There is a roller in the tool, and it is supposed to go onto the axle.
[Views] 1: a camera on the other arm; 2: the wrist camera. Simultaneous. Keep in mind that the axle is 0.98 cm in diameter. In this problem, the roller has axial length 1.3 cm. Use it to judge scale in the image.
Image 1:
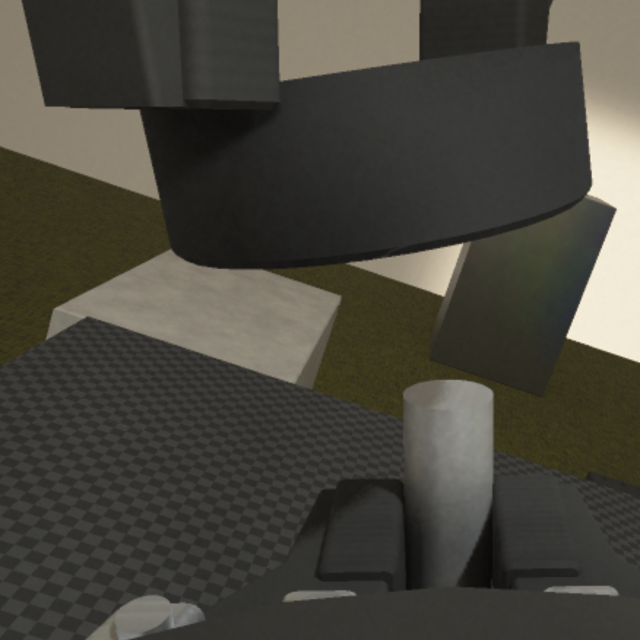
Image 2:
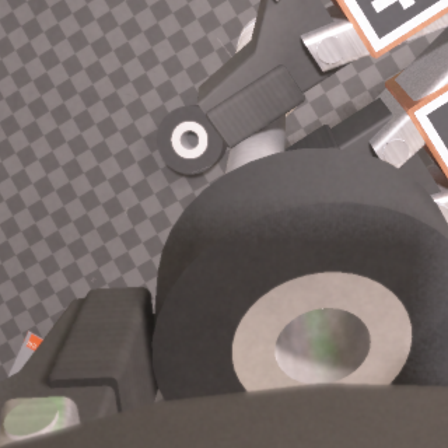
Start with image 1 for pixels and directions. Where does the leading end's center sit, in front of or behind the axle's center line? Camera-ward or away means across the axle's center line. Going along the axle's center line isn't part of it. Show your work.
Image 1: leading end at [384, 216], axle at [448, 393]
Image 2: leading end at [307, 276], axle at [252, 194]
Let g be the gap along the axis, d the offset away from image 1's camera, and s the offset to the right in image 1
s ≈ -6.3 mm
In image 1 it looks 16.9 mm out along the axis: 0.94 g + 0.33 d + 0.01 s = 16.9
In image 2 it looks 8.5 mm across the axis (right is positive): -0.76 d - 0.65 s = 8.5
Solving: g = 20.1 mm, d = -5.8 mm
Final answer: in front
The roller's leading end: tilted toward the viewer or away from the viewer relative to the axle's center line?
away
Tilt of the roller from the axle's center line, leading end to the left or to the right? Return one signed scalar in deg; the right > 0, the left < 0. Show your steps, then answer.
Leading end at [384, 216]
10 mm back along its center line: [367, 110]
If it were straight, that would be at [382, 109]
The difference has a component of 14.5 px to the left
At about 10.73 px/mm, that's 14.5 / 10.73 = 1.4 mm
Its back end leans asin(1.4 / 10) = 8° that way, so its leading end points to the right
Final answer: 8
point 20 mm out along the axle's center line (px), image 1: [447, 209]
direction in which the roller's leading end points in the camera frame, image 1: [0.14, 0.96, 0.24]
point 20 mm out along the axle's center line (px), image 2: [244, 263]
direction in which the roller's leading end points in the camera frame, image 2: [-0.12, -0.39, 0.91]
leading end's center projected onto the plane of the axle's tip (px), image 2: [305, 205]
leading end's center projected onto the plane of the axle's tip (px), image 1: [388, 414]
